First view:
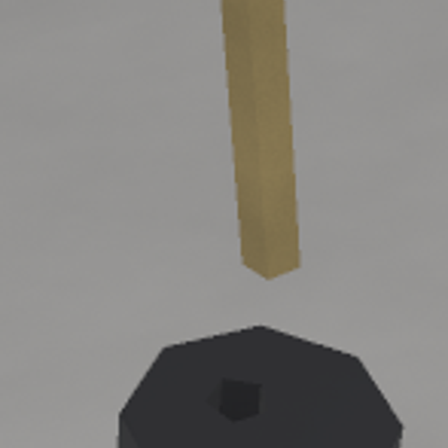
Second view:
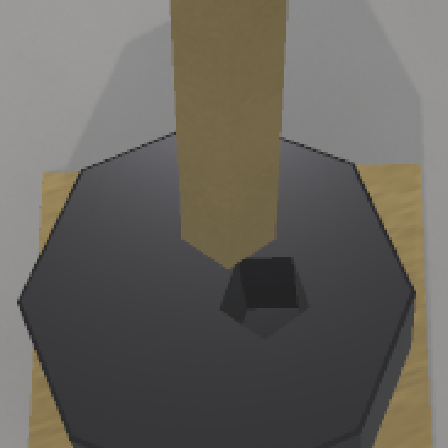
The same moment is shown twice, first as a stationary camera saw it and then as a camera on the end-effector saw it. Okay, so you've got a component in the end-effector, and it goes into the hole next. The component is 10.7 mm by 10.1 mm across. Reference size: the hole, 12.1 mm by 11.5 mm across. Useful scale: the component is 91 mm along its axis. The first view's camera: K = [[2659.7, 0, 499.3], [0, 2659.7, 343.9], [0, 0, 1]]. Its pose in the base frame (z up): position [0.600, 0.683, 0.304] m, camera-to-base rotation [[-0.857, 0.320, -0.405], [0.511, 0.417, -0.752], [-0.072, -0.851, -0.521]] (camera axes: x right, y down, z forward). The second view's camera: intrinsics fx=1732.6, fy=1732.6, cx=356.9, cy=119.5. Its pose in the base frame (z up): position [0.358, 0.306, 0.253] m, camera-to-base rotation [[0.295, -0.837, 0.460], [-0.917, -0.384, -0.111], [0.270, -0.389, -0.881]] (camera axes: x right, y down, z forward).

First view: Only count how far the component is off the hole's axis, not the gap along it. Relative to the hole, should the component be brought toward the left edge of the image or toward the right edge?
It should be brought toward the left edge.

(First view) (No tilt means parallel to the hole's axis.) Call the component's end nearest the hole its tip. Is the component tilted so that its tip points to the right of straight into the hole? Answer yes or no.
yes

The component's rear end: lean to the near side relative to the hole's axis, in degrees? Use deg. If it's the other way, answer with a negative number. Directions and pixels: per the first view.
3

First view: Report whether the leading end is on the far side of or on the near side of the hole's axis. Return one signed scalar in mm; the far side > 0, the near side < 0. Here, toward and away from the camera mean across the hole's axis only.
1

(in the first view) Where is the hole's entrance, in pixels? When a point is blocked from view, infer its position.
(238, 399)

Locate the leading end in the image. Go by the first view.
(272, 259)

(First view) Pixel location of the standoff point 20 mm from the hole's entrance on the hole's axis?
(246, 321)

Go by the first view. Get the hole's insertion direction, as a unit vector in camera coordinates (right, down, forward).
[-0.14, 0.74, 0.66]

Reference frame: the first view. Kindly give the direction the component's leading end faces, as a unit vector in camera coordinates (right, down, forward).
[-0.01, 0.72, 0.70]

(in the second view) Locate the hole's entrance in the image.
(264, 294)

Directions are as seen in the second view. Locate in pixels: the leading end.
(228, 225)

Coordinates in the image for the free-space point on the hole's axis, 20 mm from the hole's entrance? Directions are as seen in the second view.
(256, 244)

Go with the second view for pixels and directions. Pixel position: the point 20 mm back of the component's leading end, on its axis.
(228, 139)

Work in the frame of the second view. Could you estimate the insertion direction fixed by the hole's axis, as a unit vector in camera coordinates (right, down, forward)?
[0.00, 0.40, 0.92]

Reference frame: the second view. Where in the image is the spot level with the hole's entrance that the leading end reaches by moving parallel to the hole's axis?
(247, 315)

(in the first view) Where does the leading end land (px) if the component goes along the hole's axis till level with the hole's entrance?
(257, 399)

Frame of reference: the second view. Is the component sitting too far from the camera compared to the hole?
No
